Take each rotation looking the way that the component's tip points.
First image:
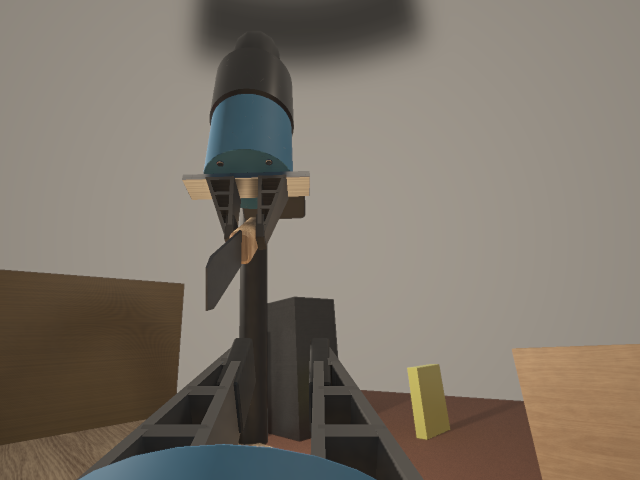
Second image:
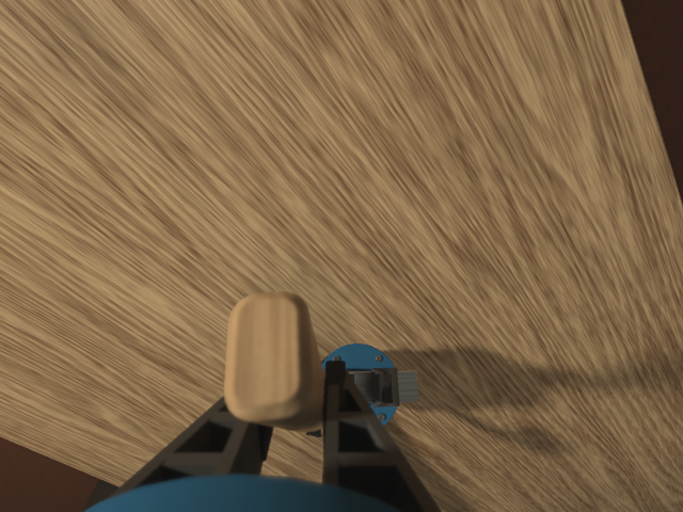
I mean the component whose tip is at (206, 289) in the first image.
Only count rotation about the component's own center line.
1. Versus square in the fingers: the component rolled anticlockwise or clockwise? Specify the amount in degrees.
6° anticlockwise
